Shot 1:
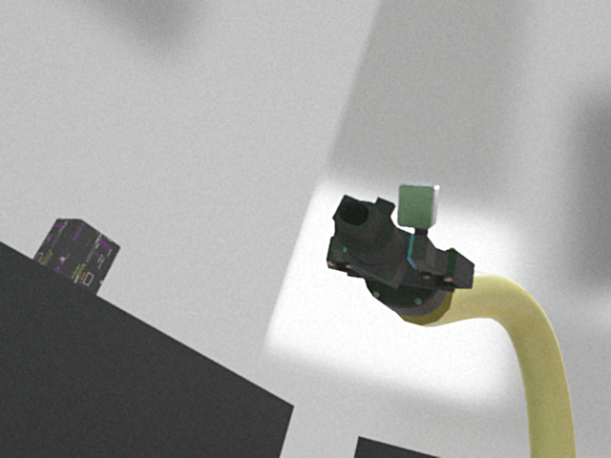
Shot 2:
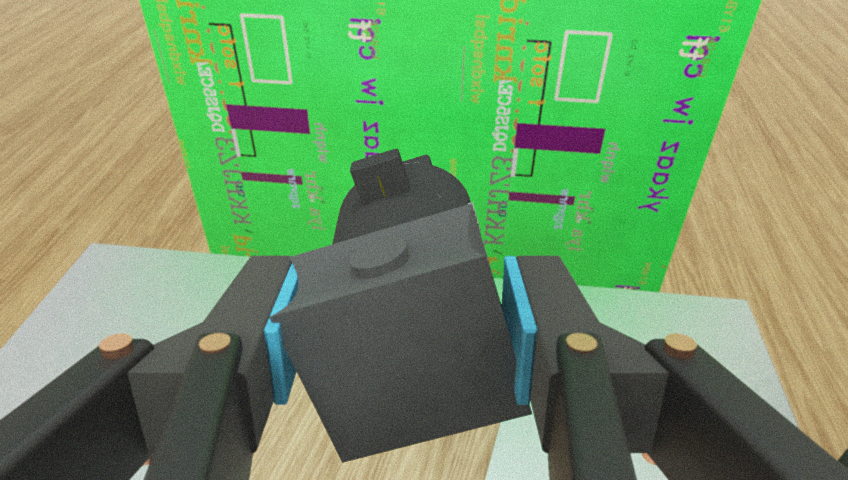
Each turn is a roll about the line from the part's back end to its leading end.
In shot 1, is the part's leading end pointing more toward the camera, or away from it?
toward
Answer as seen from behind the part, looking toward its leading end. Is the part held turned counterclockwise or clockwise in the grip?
counterclockwise
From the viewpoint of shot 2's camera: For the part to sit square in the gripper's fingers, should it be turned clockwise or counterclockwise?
clockwise
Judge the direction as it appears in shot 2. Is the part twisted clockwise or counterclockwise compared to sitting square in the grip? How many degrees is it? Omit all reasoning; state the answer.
counterclockwise, 17°
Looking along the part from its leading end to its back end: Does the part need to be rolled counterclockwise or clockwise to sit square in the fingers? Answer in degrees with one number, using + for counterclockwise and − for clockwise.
17
